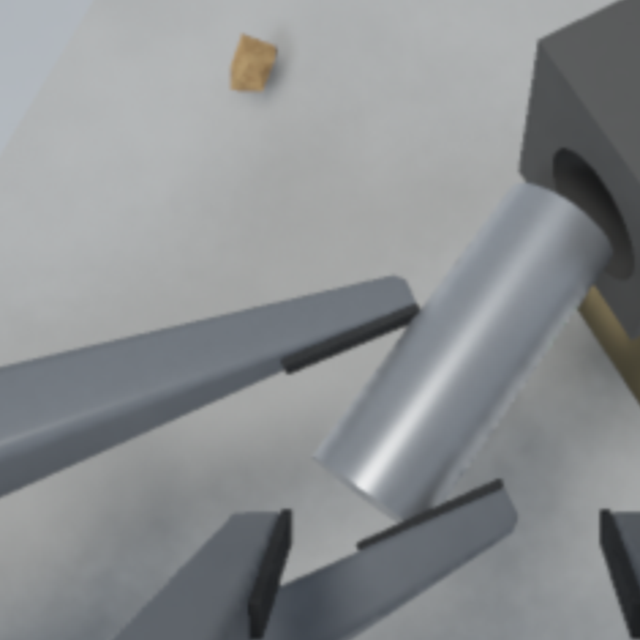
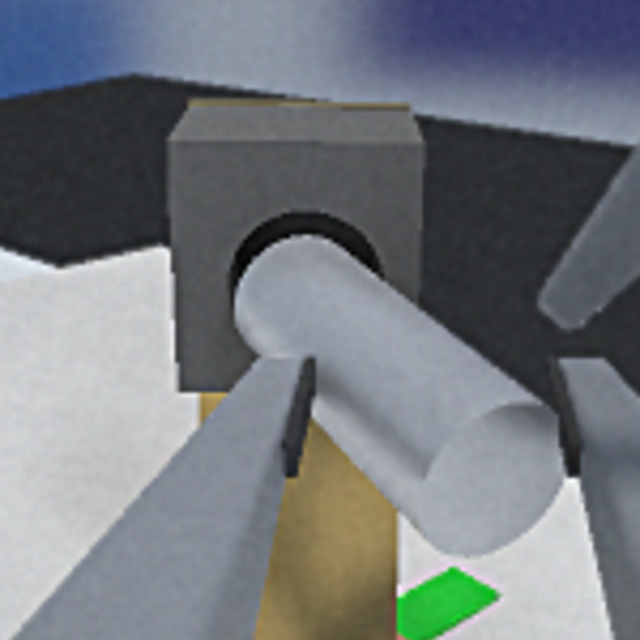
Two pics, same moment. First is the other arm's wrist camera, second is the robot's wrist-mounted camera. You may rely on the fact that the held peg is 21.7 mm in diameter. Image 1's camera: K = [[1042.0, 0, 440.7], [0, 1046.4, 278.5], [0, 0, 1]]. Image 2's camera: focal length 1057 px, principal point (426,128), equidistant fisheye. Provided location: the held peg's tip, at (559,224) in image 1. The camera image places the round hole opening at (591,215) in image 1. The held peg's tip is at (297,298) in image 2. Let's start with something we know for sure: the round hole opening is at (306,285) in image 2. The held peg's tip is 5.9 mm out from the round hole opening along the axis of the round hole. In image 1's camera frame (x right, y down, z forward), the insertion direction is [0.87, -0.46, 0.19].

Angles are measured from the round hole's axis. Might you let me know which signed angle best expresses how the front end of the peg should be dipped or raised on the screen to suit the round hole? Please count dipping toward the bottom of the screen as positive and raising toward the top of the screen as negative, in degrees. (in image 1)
+25°
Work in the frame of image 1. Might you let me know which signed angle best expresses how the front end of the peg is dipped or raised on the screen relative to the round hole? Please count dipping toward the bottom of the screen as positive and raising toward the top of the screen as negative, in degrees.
-25°
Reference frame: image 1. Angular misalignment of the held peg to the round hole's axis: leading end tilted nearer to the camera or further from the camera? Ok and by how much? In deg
further, 6 degrees
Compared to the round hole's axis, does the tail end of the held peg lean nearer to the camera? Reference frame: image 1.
yes
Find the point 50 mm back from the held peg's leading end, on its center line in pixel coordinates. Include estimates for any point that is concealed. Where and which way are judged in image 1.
(392,458)
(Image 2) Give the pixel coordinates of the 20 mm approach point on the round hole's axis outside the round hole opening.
(304,333)
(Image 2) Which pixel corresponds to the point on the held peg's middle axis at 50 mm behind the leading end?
(464,452)
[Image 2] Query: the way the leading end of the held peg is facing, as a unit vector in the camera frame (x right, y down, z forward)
[-0.51, -0.25, 0.82]
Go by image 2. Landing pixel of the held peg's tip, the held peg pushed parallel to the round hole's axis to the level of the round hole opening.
(298,285)
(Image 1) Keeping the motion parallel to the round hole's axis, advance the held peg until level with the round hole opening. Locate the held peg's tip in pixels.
(587,209)
